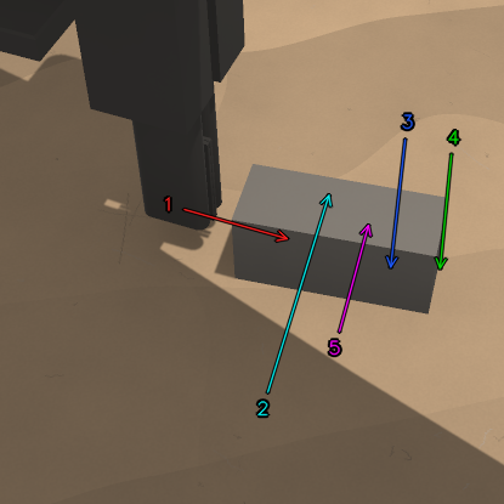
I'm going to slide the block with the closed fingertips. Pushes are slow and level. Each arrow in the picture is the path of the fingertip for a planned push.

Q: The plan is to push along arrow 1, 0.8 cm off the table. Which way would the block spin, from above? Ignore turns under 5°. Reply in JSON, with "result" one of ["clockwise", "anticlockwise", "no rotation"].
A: {"result": "no rotation"}
